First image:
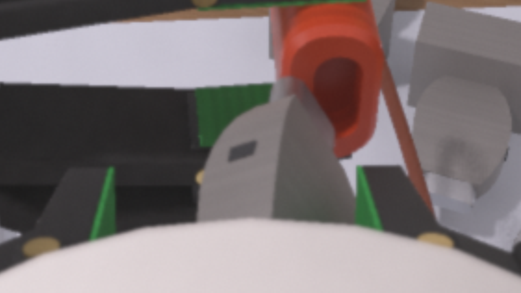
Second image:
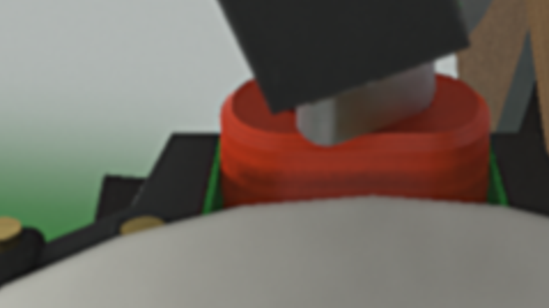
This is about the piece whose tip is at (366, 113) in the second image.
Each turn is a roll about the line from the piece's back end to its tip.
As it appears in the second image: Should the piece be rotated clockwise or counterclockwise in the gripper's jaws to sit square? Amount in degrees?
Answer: clockwise, 30 degrees
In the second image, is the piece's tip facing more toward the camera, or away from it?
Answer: away
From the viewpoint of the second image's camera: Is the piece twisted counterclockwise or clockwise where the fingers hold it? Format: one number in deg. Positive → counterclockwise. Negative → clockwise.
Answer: 30
